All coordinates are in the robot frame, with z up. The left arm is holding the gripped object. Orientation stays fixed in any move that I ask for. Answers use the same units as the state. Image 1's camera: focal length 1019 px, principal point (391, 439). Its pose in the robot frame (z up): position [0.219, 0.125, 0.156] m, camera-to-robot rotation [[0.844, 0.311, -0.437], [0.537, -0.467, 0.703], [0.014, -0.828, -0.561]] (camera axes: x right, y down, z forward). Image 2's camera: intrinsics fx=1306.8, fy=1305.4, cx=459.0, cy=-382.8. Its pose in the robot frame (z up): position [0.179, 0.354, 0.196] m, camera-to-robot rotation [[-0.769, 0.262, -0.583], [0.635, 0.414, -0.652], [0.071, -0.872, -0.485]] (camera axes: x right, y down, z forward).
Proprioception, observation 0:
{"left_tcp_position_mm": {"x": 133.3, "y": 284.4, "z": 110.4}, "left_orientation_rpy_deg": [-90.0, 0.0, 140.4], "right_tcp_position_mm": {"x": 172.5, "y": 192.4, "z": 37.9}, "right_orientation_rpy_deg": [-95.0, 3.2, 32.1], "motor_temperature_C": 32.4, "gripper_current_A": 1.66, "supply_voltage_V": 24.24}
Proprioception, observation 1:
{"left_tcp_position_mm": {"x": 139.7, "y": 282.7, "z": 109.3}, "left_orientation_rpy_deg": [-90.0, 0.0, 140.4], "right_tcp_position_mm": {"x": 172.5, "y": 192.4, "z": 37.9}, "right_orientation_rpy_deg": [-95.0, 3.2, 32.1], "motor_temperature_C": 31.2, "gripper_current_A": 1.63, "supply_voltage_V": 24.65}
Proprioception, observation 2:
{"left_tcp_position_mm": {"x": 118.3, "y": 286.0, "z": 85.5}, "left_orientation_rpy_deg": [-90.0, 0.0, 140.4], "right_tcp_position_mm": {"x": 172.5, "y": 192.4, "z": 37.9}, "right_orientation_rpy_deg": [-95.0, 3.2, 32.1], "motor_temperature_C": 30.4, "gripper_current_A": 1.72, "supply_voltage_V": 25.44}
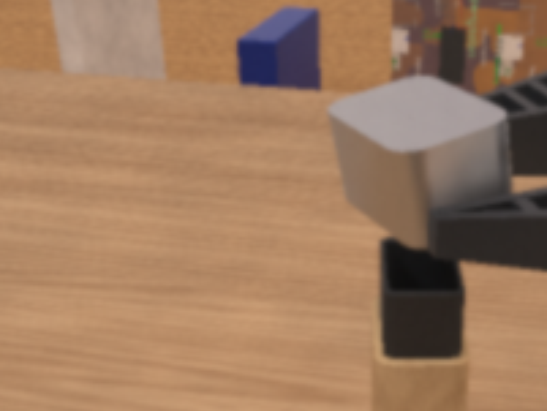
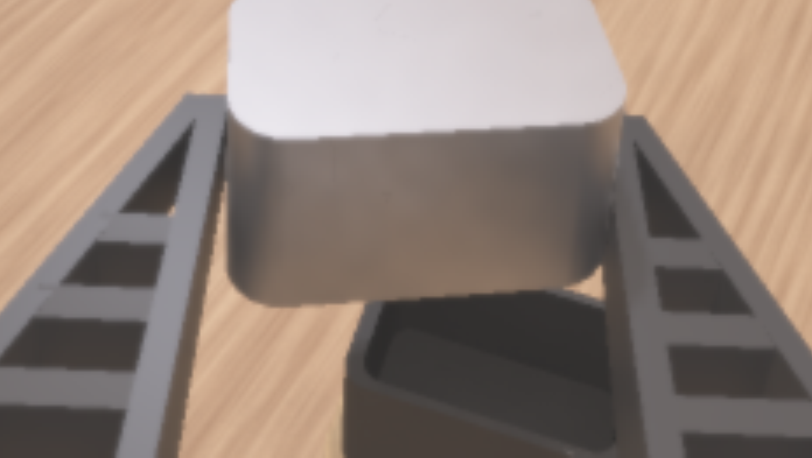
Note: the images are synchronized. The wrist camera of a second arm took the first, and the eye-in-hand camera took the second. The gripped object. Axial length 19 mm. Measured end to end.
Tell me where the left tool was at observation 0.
{"x": 133.3, "y": 284.4, "z": 110.4}

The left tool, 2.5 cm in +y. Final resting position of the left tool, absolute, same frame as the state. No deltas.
{"x": 118.3, "y": 311.0, "z": 85.5}
